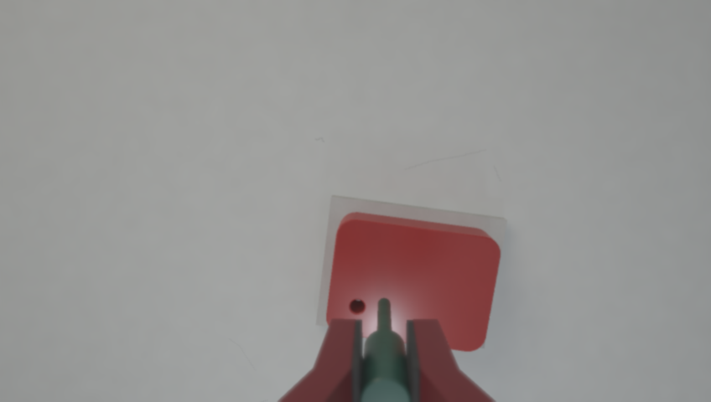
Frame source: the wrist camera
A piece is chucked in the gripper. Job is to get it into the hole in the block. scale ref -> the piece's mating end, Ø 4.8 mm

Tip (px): (384, 304)
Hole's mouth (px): (357, 306)
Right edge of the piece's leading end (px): (390, 304)
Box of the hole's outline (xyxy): [350, 299, 364, 313]
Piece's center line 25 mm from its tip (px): (384, 330)
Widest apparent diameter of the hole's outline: 15 px
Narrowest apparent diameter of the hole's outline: 14 px
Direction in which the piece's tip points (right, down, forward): [0.06, -0.13, 0.99]
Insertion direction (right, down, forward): [0.05, -0.15, 0.99]
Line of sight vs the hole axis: 21°
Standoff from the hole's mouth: 1.7 mm
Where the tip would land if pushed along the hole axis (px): (384, 302)

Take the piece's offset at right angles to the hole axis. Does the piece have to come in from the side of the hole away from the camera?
No

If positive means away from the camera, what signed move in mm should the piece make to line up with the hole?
+2.2 mm

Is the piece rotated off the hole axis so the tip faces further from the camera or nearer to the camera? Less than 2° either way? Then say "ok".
ok

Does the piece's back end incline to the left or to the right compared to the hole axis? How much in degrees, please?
1° left
